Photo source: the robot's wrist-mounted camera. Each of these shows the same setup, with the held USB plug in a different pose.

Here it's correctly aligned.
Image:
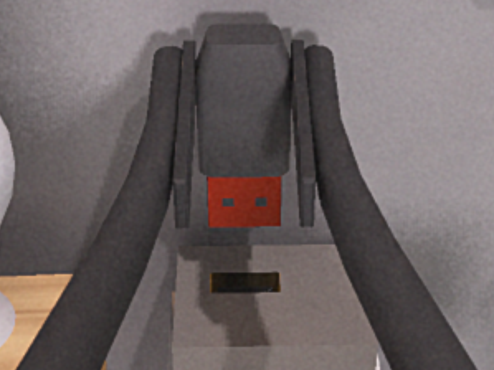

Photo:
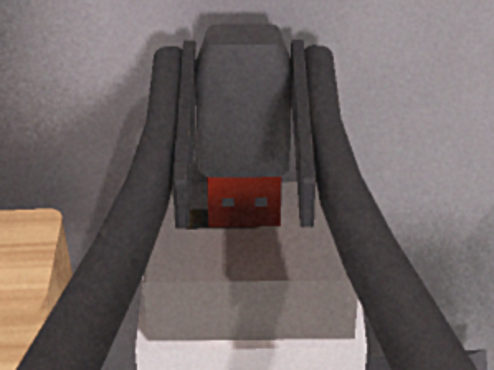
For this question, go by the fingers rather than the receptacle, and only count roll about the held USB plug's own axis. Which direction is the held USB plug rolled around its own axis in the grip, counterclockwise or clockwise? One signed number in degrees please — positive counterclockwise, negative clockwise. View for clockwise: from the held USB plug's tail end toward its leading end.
0
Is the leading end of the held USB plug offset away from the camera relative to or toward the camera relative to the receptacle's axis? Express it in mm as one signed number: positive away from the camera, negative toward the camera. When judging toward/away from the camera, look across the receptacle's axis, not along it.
0
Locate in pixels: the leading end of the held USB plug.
(244, 218)
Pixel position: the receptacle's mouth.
(221, 218)
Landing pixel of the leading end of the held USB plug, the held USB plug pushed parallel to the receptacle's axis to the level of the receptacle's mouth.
(244, 219)

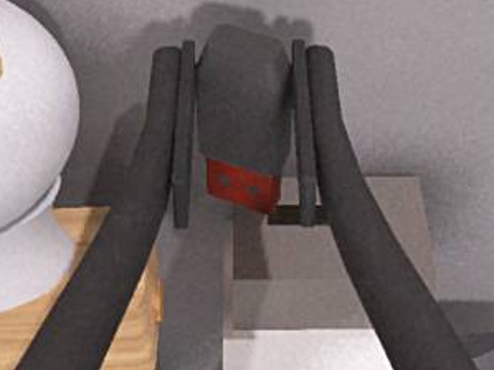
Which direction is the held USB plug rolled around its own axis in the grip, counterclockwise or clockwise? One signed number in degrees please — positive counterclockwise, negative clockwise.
-23
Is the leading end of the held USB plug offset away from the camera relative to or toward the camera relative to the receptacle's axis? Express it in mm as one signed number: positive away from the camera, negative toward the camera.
-1
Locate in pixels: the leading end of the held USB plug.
(243, 196)
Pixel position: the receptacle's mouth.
(301, 215)
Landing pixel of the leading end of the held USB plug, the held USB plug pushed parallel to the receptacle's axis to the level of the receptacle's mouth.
(243, 218)

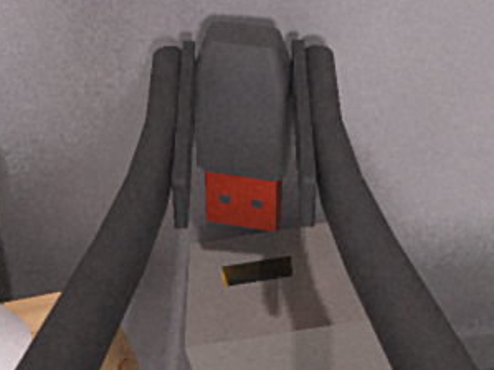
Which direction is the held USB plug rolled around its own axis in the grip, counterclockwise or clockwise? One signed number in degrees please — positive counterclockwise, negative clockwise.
-14
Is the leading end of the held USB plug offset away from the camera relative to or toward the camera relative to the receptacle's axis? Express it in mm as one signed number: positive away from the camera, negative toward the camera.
2
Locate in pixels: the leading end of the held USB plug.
(244, 218)
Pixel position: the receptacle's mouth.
(256, 271)
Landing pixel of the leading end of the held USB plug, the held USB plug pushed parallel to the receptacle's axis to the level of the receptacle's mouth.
(256, 262)

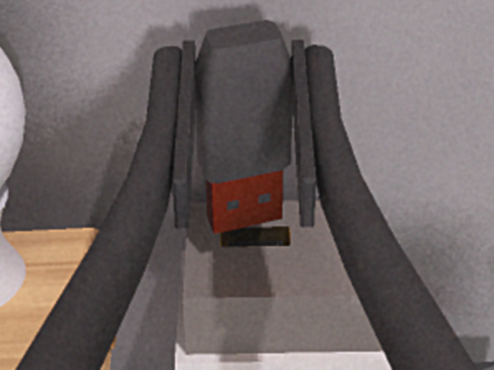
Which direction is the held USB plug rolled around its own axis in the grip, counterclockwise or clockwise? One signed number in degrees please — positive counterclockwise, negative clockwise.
16
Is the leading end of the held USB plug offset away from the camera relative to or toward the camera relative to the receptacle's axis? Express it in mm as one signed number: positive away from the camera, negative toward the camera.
-4
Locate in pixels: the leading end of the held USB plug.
(244, 218)
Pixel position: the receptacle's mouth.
(255, 236)
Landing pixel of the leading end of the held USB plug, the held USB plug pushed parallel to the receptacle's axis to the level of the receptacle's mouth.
(245, 253)

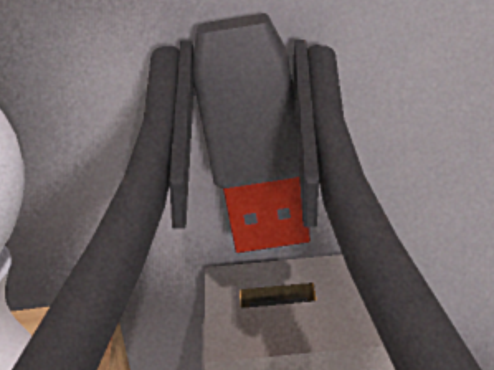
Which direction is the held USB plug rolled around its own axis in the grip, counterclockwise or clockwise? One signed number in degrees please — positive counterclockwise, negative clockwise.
-1
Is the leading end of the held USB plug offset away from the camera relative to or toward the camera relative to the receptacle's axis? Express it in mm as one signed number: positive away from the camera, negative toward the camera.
0
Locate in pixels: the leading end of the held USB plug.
(273, 241)
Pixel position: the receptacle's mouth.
(277, 295)
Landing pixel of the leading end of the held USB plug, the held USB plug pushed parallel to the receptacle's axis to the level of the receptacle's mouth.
(278, 294)

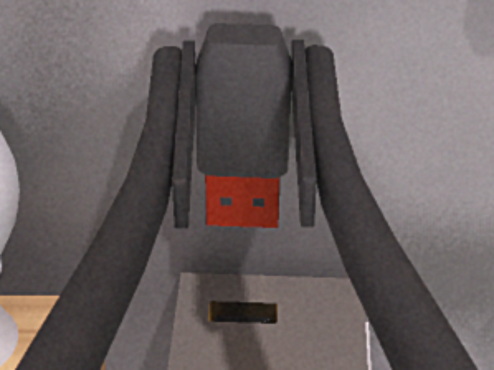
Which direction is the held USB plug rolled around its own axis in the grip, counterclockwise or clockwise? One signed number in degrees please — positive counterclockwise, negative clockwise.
-3
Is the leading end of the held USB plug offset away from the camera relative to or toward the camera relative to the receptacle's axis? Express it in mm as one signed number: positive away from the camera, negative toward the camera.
0
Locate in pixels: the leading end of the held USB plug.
(242, 218)
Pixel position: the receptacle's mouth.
(243, 312)
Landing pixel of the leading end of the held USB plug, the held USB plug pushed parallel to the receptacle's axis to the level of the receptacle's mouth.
(243, 312)

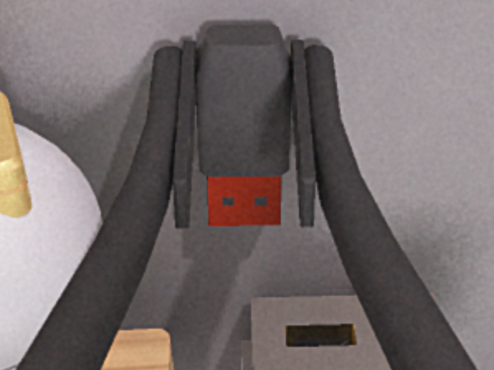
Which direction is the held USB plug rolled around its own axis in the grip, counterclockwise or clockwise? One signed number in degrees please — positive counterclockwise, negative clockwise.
0
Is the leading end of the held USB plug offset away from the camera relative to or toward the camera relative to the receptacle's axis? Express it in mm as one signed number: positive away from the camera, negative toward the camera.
4
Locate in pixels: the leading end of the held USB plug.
(244, 217)
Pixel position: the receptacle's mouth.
(320, 335)
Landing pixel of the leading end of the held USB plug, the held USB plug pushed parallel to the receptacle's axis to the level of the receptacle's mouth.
(245, 313)
